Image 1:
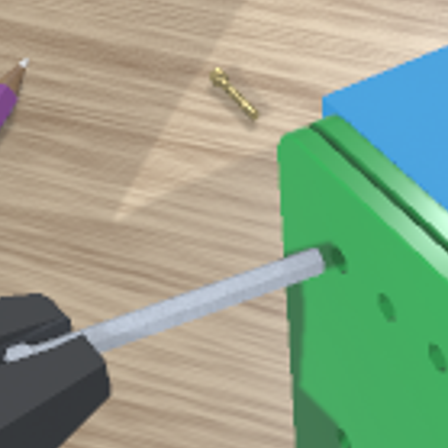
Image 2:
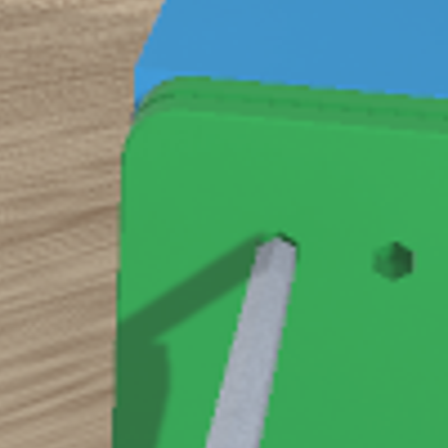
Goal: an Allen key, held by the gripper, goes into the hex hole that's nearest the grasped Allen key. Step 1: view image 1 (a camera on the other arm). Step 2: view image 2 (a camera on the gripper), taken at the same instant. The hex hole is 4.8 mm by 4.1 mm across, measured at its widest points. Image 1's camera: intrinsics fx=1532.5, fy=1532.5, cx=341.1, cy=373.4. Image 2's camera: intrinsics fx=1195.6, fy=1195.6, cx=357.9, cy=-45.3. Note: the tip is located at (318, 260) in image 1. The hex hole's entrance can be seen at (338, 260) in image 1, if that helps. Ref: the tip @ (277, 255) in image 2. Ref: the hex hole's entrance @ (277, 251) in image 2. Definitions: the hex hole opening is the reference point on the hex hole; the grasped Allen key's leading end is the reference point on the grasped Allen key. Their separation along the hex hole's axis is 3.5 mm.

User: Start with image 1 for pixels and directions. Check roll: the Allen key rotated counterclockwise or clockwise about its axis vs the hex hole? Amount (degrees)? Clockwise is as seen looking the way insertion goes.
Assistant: Hard to tell from this view: probably between 14° clockwise and 14° counterclockwise. I'd look again from closer, or from another side.
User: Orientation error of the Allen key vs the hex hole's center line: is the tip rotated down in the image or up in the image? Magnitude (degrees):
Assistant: Down, 5°
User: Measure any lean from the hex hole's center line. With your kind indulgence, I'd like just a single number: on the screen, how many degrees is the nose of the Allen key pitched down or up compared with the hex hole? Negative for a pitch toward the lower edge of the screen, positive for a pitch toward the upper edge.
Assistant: -5°
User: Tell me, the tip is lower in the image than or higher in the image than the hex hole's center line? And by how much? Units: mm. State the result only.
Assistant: Higher, 1.2 mm
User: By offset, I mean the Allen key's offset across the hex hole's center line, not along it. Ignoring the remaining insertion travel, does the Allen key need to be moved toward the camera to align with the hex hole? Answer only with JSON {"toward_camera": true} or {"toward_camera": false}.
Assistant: {"toward_camera": false}
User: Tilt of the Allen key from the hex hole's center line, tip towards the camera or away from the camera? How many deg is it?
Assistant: Away, 1°
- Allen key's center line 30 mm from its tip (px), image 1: (123, 329)
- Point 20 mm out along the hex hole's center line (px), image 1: (217, 315)
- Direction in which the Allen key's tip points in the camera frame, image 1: [0.86, -0.34, 0.39]
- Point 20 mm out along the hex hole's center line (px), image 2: (260, 383)
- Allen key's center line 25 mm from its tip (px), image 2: (239, 418)
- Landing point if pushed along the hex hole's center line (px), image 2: (279, 235)
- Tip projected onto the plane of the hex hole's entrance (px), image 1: (339, 250)
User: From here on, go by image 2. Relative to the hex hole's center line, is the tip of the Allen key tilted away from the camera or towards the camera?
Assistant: Away
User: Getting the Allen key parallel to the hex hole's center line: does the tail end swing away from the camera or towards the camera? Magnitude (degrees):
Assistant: Away, 4°
